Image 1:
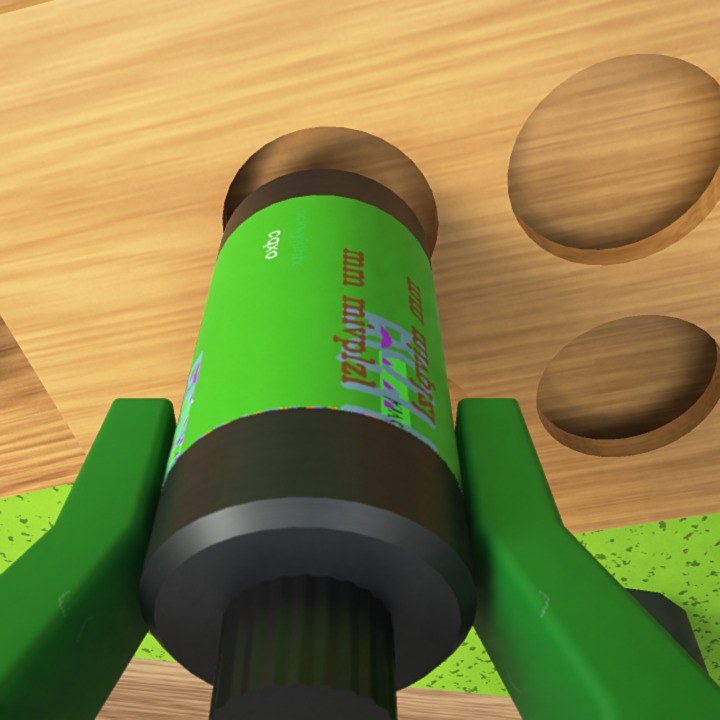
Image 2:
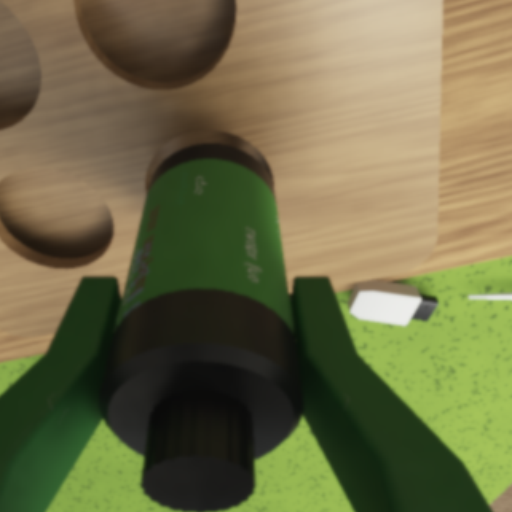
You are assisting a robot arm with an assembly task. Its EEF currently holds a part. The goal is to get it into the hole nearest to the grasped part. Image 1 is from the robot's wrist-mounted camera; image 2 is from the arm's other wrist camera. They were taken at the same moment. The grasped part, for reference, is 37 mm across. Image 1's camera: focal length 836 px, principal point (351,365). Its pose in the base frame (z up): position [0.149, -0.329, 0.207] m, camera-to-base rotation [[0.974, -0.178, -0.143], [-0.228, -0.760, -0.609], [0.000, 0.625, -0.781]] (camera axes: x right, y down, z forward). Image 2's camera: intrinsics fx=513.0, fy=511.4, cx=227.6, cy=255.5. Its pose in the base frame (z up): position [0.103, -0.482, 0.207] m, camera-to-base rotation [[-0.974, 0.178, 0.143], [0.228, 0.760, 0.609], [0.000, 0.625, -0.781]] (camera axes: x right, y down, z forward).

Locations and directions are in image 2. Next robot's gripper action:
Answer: Move the part 0.19 cm away from the camera. Then push it straight in.
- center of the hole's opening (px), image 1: (330,229)
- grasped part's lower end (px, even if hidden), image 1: (325,259)
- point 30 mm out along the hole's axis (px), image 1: (326,325)
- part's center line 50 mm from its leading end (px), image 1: (315,460)
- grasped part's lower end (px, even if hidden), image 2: (211,197)
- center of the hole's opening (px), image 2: (209,189)
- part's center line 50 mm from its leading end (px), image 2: (206,320)
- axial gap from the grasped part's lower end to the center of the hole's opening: 0.74 cm
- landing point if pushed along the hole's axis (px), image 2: (212,184)
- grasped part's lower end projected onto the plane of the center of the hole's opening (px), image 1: (326,238)
